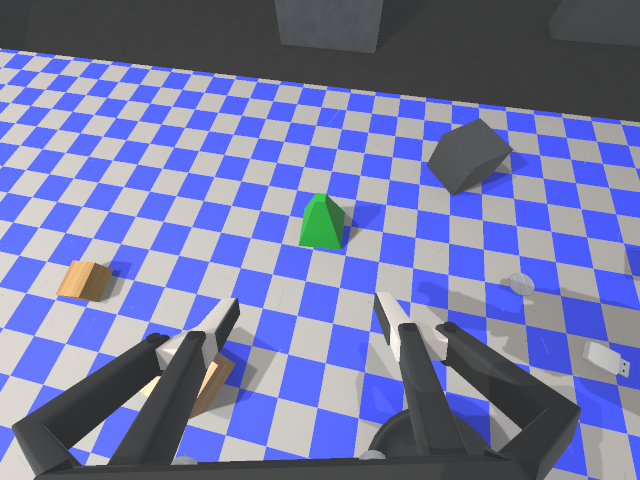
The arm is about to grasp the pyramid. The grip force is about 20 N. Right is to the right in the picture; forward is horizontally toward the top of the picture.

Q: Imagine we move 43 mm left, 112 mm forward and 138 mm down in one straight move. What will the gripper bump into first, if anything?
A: The pyramid
